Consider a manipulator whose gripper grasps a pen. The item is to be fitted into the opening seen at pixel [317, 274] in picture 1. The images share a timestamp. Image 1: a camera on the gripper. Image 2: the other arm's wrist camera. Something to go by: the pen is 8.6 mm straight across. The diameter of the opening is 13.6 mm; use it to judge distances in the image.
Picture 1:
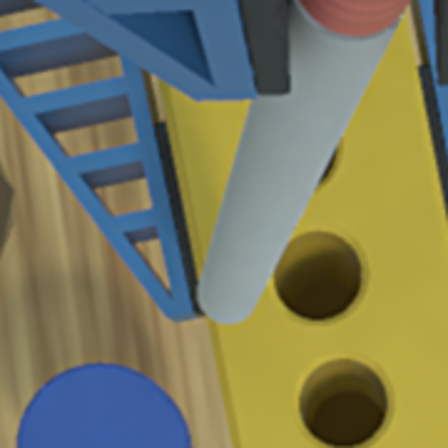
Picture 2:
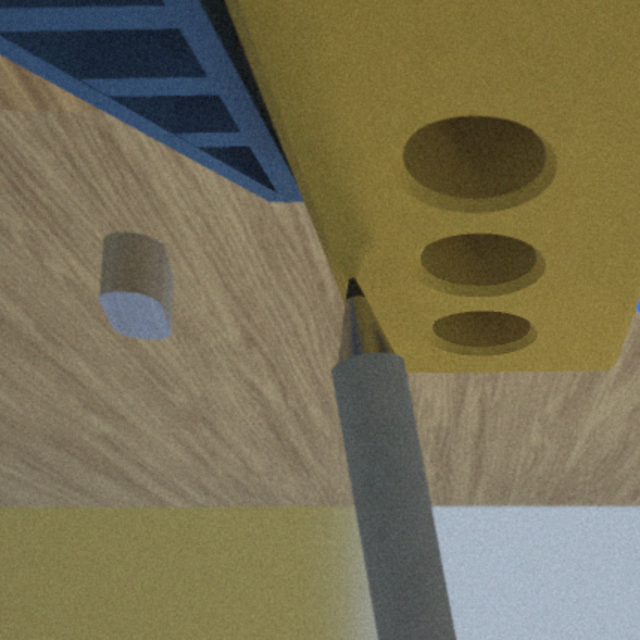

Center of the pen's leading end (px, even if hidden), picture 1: (221, 308)
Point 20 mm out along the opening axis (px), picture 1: (310, 243)
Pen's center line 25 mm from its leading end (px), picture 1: (235, 273)
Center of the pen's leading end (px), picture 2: (352, 279)
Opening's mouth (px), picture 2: (478, 267)
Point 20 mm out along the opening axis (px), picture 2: (480, 432)
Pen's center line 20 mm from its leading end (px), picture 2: (381, 440)
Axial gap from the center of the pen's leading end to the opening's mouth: 0.2 mm
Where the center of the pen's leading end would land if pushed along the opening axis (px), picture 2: (352, 277)
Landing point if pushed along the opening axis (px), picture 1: (222, 308)

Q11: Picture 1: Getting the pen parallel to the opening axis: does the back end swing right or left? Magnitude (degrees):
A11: 10.5° left

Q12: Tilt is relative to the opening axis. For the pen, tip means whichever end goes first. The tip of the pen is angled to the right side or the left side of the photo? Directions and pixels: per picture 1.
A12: It is angled to the left side.

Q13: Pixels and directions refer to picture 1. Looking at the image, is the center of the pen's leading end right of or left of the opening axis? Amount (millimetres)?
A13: 14.4 mm left

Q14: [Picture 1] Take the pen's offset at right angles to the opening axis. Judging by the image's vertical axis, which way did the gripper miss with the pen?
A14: Down

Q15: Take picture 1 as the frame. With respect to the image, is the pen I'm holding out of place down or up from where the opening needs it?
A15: down
